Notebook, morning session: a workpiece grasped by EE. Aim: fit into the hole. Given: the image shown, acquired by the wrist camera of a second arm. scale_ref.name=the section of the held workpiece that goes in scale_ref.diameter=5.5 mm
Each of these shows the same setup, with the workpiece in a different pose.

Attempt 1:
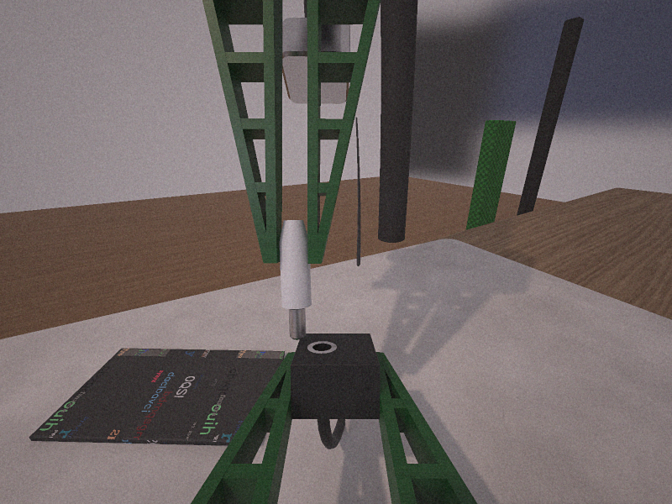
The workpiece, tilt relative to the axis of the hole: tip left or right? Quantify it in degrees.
2° right
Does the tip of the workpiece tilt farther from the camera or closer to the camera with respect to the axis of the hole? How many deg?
1° closer
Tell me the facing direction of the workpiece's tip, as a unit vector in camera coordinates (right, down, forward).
[0.03, 1.00, 0.06]

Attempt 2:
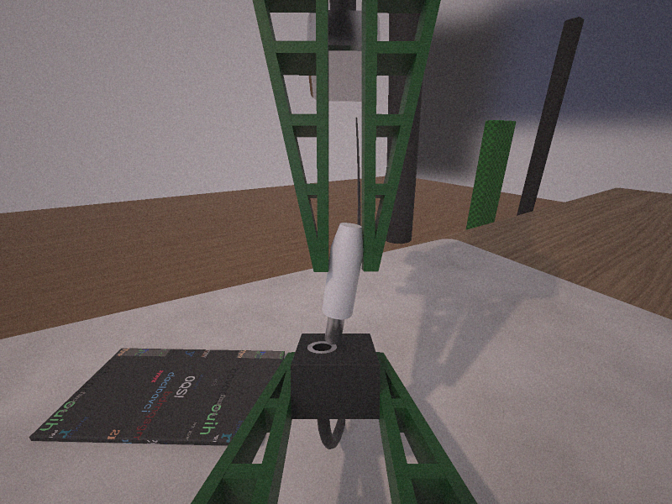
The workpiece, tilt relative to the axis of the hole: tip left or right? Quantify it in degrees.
8° left
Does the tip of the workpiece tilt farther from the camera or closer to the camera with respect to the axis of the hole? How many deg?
13° farther
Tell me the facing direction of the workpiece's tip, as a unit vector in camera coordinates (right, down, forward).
[-0.14, 0.95, 0.27]

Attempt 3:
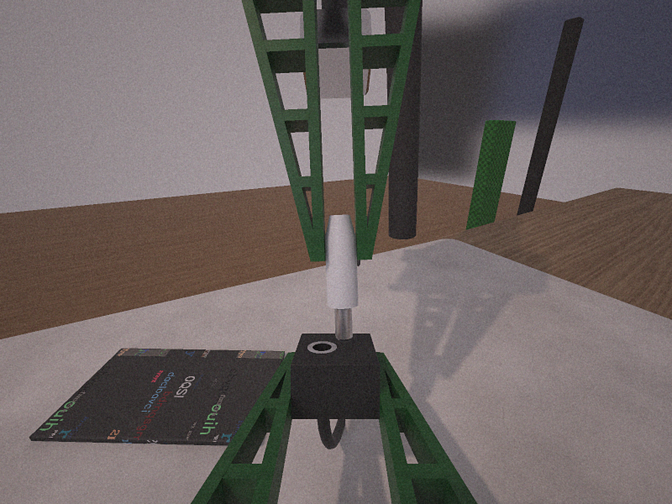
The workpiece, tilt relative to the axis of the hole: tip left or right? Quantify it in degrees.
2° right
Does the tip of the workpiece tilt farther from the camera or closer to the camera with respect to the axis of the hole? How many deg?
0°
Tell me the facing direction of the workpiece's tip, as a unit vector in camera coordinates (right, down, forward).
[0.04, 1.00, 0.06]

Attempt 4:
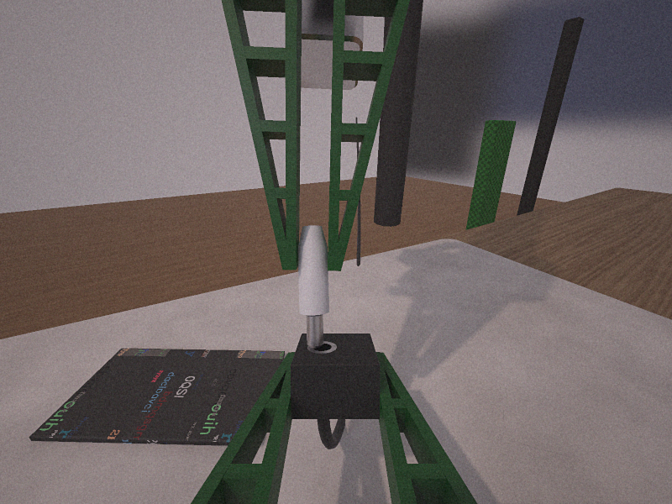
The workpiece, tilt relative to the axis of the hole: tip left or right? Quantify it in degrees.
1° right
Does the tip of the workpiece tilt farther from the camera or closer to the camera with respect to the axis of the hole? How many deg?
5° closer
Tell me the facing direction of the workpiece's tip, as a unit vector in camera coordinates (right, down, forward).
[0.03, 1.00, -0.03]

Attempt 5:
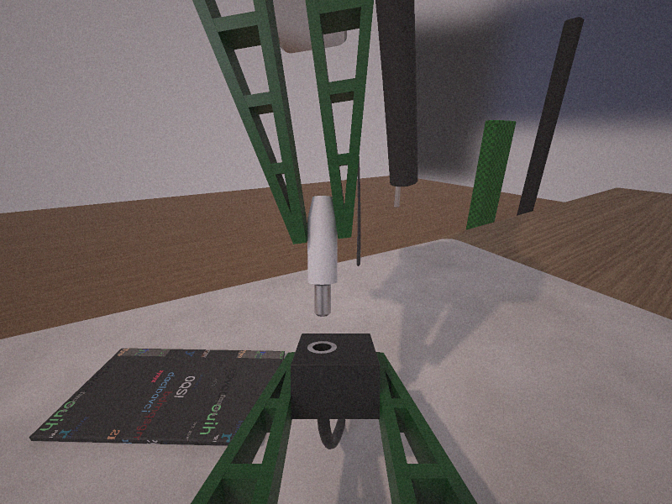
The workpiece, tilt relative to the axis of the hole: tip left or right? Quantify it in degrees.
0°
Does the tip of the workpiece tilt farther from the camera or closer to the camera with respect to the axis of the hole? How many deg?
1° closer
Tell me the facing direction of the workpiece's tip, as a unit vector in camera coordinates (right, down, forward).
[0.00, 1.00, 0.04]

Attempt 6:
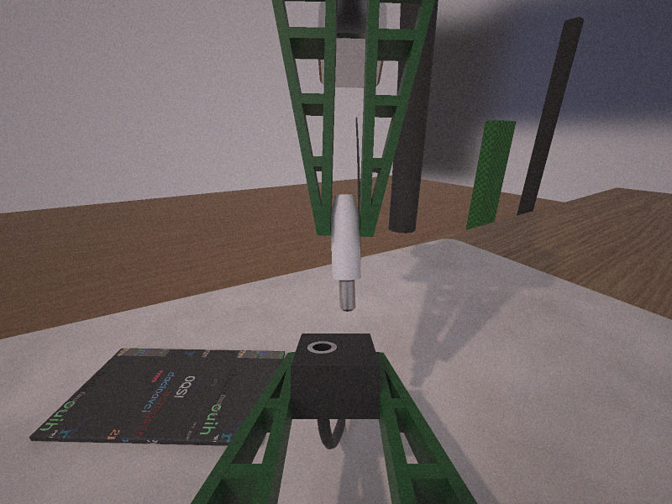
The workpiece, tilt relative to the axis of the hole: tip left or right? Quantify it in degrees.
2° right
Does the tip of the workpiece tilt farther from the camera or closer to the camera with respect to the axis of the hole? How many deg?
2° closer
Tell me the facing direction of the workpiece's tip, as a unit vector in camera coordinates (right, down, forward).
[0.03, 1.00, 0.04]

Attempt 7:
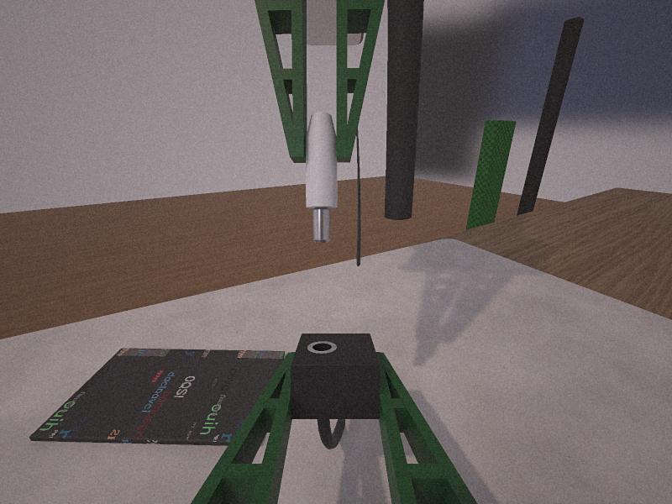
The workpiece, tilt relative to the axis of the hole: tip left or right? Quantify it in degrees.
0°
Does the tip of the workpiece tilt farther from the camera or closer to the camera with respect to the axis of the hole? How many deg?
0°
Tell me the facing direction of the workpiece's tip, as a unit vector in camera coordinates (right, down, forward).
[0.00, 1.00, 0.06]

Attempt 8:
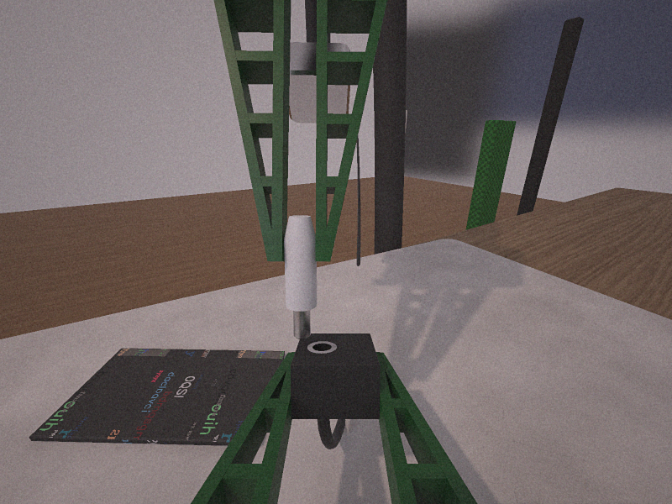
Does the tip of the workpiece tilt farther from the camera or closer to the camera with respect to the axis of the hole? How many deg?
8° farther
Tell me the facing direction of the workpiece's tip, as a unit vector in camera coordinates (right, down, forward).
[-0.01, 0.98, 0.20]
